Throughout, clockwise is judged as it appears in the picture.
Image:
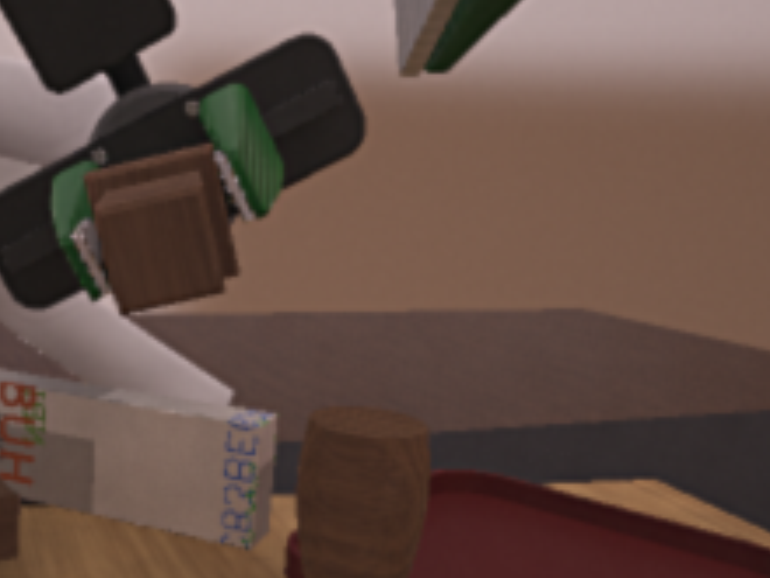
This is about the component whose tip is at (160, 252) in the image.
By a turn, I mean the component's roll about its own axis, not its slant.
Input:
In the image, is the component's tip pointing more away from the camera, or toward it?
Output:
toward

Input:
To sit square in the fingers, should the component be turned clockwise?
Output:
no
